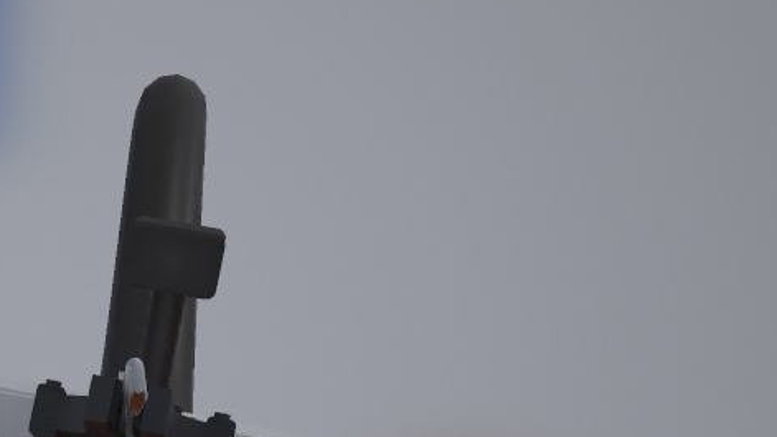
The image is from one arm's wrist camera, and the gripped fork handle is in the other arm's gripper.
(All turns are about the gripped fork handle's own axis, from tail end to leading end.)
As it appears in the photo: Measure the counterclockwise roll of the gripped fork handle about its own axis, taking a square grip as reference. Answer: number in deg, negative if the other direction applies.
19

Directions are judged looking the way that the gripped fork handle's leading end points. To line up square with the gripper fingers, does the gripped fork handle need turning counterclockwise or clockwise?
counterclockwise

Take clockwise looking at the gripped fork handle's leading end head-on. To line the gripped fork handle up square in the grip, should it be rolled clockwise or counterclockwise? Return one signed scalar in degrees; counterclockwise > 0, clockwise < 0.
-19
